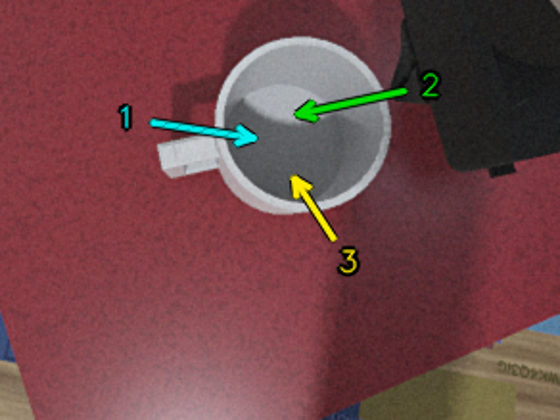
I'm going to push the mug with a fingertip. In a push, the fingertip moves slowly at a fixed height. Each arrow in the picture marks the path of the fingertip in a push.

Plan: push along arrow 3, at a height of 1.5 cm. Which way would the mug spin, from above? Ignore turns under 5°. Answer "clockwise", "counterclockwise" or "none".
none
